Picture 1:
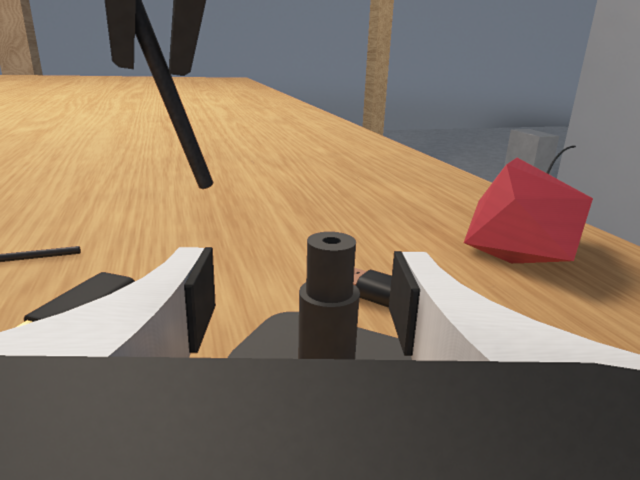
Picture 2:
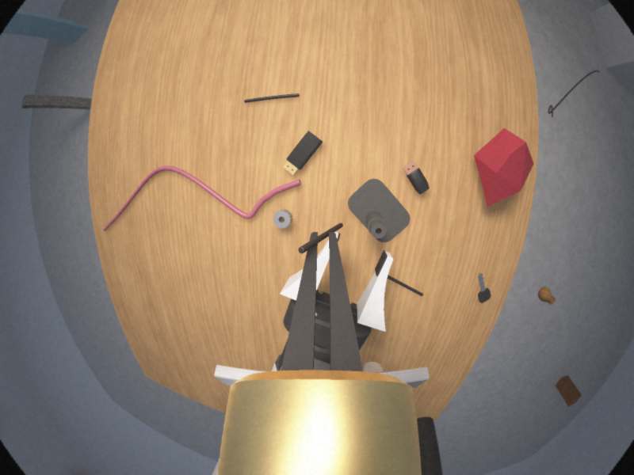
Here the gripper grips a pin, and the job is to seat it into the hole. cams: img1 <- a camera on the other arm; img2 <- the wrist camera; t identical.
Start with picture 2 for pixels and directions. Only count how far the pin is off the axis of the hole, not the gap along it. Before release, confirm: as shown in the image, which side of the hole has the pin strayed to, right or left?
Left
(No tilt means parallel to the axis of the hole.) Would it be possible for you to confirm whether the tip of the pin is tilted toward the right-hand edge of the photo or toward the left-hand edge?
It is tilted toward the right-hand edge.
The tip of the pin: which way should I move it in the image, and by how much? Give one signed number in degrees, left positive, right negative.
18°
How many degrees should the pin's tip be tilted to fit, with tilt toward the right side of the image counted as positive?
-18°
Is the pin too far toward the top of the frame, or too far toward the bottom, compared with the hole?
Too far toward the top
